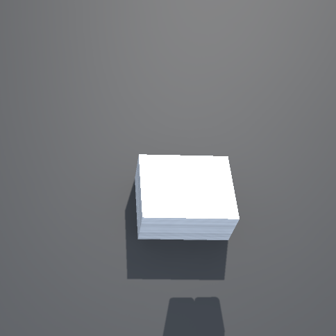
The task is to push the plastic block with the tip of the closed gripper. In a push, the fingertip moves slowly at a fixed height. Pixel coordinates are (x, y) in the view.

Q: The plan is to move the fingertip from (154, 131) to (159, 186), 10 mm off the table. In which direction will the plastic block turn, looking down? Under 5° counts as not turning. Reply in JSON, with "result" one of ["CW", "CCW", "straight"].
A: {"result": "CCW"}
